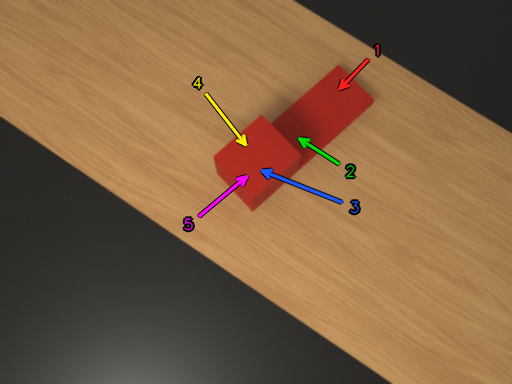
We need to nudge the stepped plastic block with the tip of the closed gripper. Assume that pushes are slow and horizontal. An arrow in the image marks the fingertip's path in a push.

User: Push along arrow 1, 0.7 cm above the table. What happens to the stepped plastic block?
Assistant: It slides along with almost no turn.
